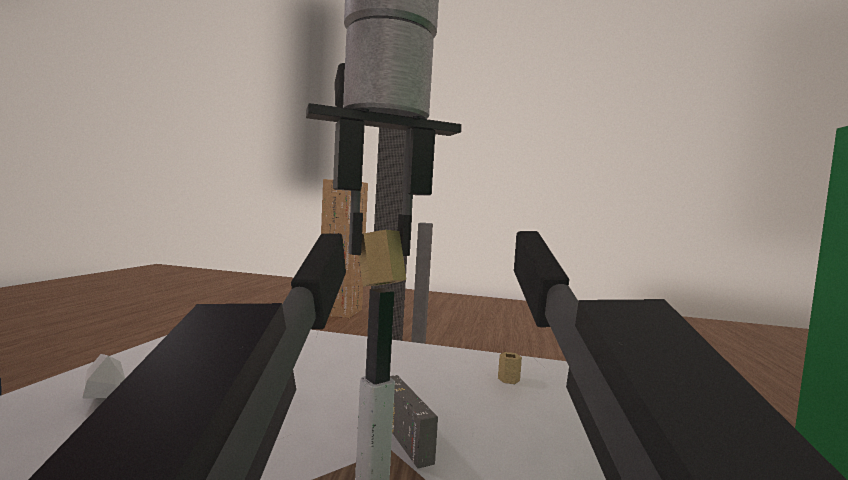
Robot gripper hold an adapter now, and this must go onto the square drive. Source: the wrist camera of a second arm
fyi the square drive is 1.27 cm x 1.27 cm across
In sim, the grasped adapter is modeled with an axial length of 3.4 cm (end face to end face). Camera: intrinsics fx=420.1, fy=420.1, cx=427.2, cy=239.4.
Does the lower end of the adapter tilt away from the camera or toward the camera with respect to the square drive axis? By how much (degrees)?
Toward, 14.6 degrees
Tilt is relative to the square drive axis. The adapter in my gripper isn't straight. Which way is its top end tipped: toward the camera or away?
Away from the camera.
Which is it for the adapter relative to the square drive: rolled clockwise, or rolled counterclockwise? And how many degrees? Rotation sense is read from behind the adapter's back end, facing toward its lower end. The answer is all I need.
Clockwise, 11.7 degrees
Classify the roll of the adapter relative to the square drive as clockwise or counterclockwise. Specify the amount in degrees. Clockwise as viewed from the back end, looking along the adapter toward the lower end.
Clockwise, 11.7 degrees
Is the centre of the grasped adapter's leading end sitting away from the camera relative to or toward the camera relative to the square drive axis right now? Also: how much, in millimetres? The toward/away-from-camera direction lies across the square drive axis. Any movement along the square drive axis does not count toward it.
Unclear from this view: probably between 11 mm toward and 3 mm away. A closer look or another angle would help.
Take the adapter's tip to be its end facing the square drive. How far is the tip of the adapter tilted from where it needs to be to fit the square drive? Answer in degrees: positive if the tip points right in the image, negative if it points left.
+10.8°
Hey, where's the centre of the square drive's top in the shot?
(382, 290)
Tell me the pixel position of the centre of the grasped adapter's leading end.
(384, 283)
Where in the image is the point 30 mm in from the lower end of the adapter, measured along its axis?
(378, 239)
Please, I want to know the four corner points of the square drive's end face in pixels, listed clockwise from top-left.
(369, 289), (384, 287), (395, 291), (379, 292)
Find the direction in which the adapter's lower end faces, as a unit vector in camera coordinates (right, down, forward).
[0.15, 0.98, -0.15]
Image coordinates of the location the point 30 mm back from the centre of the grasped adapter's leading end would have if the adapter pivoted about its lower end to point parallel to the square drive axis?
(387, 238)
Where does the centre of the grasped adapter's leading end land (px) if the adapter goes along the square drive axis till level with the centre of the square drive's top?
(384, 290)
